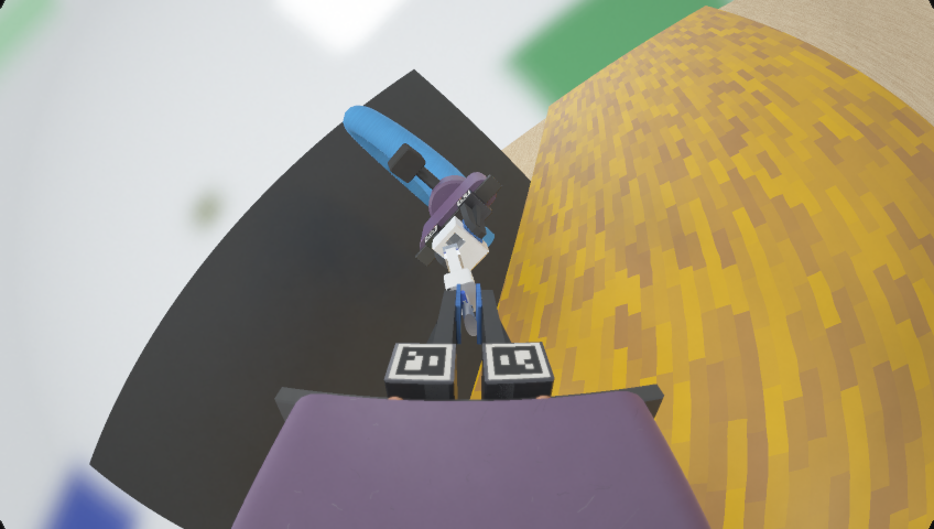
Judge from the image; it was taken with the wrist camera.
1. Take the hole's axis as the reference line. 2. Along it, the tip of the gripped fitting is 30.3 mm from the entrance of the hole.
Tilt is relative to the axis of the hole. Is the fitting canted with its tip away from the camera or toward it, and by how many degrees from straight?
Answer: Tip toward the camera, 4°
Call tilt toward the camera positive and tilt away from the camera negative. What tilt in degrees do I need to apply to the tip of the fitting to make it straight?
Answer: -4°
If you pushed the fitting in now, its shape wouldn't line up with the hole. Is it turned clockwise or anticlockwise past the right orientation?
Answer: It's turned clockwise past it.
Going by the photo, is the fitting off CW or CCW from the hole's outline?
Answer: It's off 33° CW.
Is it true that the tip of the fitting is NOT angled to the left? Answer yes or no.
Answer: no
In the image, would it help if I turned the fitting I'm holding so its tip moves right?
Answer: Yes
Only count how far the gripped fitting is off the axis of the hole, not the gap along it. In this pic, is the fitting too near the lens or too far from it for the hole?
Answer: Too near
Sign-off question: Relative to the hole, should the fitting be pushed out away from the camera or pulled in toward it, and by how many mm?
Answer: Out away from the camera, 6.2 mm
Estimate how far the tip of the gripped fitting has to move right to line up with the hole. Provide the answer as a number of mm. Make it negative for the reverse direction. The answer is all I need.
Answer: +3.3
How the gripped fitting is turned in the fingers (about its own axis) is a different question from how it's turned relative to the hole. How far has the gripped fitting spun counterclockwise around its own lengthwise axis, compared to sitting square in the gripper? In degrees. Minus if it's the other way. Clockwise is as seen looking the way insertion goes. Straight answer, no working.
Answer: +13
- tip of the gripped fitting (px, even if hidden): (450, 249)
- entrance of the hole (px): (455, 242)
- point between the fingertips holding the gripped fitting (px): (468, 301)
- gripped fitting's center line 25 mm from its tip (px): (456, 269)
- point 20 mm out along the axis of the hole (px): (456, 252)
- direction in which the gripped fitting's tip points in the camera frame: [-0.15, -0.44, 0.88]
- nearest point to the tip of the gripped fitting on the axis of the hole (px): (457, 259)
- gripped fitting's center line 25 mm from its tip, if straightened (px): (451, 266)
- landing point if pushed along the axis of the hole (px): (450, 233)
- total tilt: 6 deg
